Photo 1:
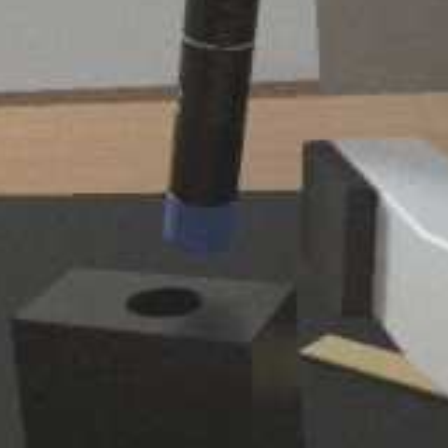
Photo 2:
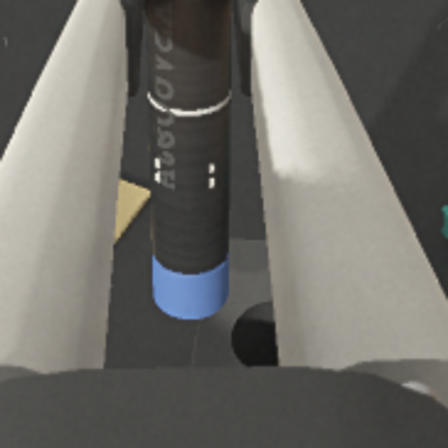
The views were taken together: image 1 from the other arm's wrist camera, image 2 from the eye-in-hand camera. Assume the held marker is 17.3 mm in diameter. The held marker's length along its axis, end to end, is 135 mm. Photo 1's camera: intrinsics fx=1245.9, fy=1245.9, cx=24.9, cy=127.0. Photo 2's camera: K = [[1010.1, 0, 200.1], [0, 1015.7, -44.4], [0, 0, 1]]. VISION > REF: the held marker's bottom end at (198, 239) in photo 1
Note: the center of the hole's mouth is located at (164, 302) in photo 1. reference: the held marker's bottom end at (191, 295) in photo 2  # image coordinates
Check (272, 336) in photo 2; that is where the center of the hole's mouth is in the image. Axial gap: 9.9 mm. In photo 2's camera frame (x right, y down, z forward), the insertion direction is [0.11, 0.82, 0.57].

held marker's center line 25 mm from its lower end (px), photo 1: (207, 149)
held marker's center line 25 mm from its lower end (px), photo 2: (190, 206)
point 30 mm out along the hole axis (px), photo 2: (263, 251)
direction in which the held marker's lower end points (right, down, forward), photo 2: [0.00, 0.91, 0.41]
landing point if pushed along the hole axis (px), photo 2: (195, 321)
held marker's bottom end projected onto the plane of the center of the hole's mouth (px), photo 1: (200, 275)

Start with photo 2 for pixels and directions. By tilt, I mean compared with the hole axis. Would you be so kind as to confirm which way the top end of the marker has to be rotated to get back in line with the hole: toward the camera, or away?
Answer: Toward

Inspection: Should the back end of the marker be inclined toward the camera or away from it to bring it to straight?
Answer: The back end should be inclined 10° toward the camera.

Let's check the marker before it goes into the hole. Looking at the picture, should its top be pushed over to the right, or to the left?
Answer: Left

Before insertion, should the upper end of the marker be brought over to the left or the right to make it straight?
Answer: left

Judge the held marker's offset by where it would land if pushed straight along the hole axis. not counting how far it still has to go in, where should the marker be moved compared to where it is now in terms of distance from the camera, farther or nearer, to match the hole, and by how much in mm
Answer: nearer, 7.1 mm

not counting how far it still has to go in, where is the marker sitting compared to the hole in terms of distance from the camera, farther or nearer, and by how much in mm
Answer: farther, 7.1 mm

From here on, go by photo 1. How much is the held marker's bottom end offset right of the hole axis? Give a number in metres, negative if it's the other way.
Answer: 0.0096

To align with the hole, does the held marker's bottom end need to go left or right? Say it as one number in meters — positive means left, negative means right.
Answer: 0.0096

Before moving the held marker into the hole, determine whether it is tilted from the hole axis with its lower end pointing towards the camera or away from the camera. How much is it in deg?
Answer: 8° away

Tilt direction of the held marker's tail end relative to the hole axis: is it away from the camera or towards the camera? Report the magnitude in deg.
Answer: 8° towards
